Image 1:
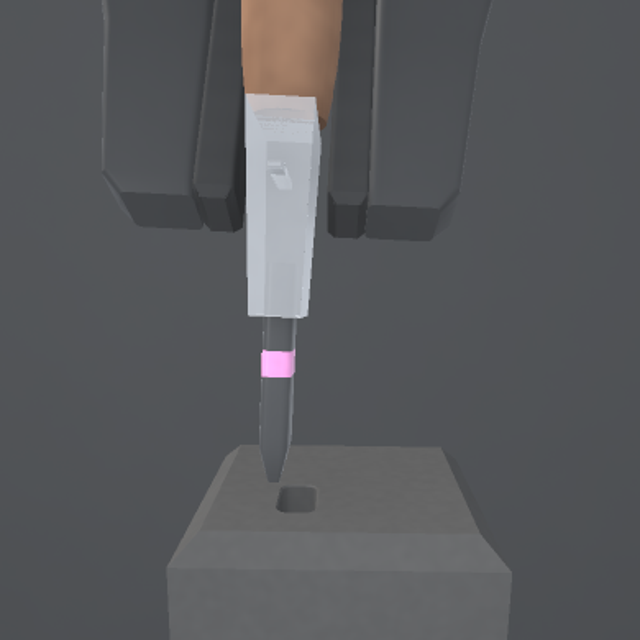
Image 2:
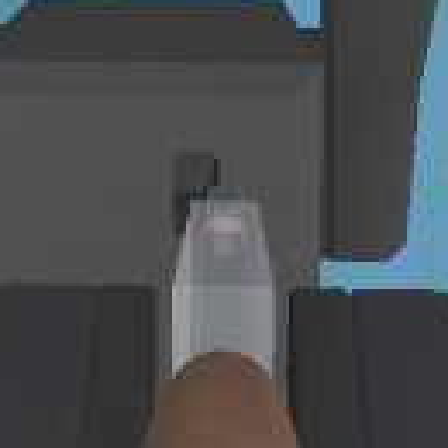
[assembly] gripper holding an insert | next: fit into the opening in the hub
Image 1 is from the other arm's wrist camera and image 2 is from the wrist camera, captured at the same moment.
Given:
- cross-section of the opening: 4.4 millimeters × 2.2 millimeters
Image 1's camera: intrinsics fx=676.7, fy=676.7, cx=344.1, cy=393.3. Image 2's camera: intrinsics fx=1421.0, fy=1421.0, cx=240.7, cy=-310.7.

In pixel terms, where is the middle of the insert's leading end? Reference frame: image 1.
(274, 479)
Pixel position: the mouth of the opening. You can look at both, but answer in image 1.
(298, 498)
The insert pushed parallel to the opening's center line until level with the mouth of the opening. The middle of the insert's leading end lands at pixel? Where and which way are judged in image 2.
(224, 202)
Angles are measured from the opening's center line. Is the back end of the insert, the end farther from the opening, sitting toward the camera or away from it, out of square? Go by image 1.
Away from it
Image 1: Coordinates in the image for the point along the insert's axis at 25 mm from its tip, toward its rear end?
(290, 50)
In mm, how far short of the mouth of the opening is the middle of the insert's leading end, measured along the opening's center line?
1.1 mm
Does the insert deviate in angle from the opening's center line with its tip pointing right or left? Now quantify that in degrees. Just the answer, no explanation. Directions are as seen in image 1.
Left, 2°
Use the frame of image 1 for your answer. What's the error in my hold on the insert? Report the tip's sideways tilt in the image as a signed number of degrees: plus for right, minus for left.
-2°
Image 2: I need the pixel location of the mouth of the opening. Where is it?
(195, 195)
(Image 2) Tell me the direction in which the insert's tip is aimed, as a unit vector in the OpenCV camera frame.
[0.00, 0.00, 1.00]
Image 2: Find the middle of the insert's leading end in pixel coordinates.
(225, 208)
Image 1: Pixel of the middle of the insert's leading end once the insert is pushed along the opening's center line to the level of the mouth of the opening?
(274, 495)
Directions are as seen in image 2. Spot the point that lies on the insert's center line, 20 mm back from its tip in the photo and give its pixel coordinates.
(221, 411)
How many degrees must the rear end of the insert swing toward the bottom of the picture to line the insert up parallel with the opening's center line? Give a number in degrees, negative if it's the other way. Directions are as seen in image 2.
-6
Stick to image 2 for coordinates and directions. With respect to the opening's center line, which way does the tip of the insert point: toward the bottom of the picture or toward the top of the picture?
Up
